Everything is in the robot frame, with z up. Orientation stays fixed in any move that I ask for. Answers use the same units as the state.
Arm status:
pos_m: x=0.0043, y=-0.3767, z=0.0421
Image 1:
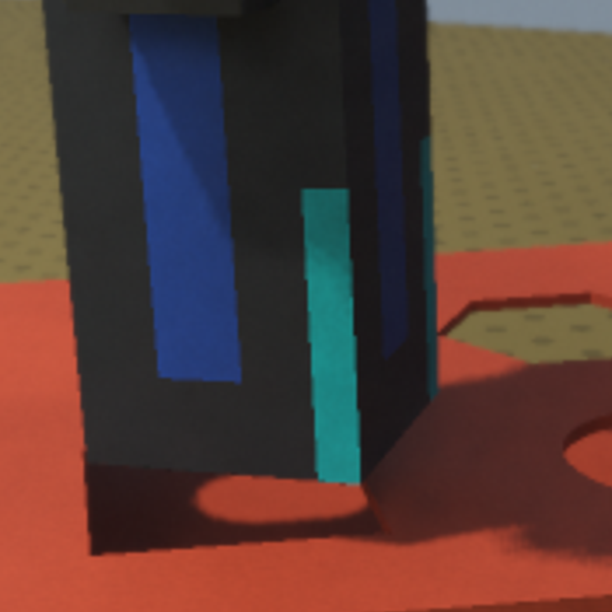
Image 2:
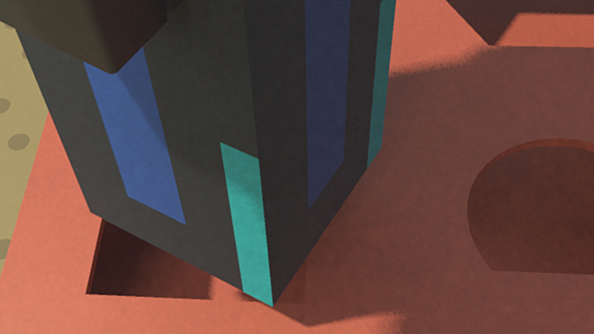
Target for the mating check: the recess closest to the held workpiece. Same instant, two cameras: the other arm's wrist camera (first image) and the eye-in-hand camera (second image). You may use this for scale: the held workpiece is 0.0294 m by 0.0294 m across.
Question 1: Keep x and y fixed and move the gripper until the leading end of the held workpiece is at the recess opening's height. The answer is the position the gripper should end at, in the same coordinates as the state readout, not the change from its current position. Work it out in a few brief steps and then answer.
Now at x=0.0043, y=-0.3767, z=0.0421
Move by x=0.0000, y=0.0000, z=-0.0066
x: 0.0043 + 0.0000 = 0.0043
y: -0.3767 + 0.0000 = -0.3767
z: 0.0421 - 0.0066 = 0.0355
Answer: x=0.0043, y=-0.3767, z=0.0355
